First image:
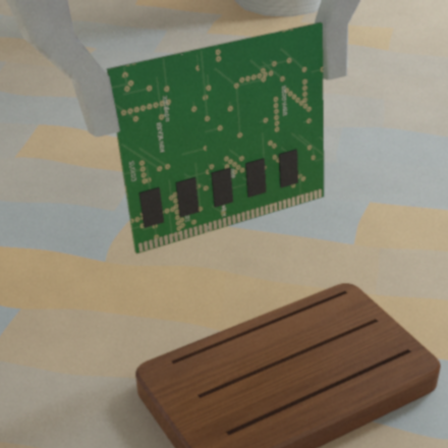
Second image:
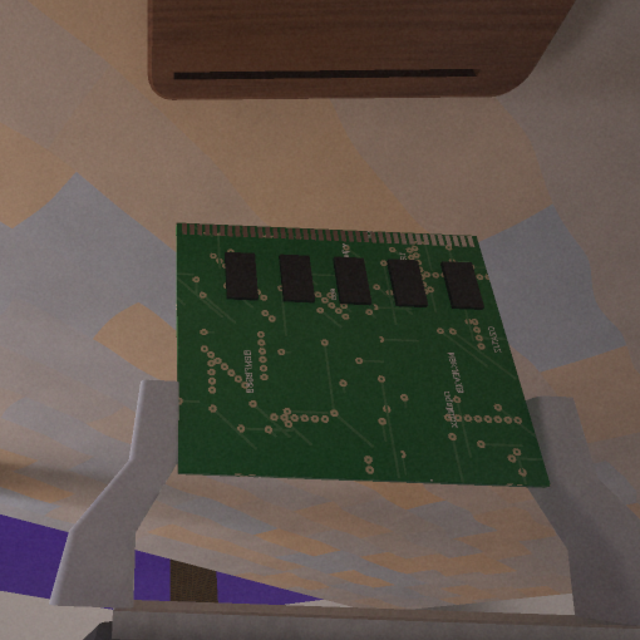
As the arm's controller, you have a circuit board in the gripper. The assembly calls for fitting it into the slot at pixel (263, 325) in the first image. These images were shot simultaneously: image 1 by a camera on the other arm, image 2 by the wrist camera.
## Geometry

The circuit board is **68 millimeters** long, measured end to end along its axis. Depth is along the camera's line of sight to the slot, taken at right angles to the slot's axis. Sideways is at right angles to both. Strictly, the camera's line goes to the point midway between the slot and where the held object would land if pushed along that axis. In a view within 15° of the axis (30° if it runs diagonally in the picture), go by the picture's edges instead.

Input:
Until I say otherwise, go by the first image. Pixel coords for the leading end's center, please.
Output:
(233, 223)
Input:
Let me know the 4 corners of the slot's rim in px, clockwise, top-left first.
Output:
(174, 359), (342, 291), (344, 294), (176, 362)
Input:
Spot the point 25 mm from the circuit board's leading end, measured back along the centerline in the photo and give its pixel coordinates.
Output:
(228, 163)
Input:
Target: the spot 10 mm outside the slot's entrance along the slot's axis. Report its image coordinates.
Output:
(263, 306)
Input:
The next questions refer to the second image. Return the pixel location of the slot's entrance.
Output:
(324, 74)
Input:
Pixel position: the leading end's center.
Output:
(325, 230)
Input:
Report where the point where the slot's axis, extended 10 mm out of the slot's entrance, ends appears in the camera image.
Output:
(331, 95)
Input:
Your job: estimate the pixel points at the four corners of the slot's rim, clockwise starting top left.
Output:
(179, 72), (474, 68), (470, 76), (179, 79)
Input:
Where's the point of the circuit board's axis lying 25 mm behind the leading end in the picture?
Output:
(338, 310)
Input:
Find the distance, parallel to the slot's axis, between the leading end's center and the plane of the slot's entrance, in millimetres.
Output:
36 mm
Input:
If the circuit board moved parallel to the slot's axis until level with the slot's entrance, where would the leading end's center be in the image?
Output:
(306, 148)
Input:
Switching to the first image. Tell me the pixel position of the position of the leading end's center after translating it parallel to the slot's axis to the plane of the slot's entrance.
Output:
(234, 296)
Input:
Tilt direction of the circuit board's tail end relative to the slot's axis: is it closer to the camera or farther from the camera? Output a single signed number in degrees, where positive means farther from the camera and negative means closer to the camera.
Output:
6
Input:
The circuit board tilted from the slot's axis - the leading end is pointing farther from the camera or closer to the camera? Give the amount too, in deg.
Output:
6° closer
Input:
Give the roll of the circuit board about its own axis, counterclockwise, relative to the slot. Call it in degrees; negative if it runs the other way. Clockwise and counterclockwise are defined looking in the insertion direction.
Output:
-3
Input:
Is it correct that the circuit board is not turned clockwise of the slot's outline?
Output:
No
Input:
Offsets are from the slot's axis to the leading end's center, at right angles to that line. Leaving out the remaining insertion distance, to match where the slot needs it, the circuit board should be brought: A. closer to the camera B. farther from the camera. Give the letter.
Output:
A
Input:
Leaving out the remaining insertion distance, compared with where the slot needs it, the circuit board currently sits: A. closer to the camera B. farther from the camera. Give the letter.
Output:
B
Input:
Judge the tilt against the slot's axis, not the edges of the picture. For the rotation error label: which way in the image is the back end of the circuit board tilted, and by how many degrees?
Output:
Left, 4°
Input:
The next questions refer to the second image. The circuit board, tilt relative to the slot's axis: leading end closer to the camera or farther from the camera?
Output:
closer
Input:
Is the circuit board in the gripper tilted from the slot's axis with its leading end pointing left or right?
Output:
right
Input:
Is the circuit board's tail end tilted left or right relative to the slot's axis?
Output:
left
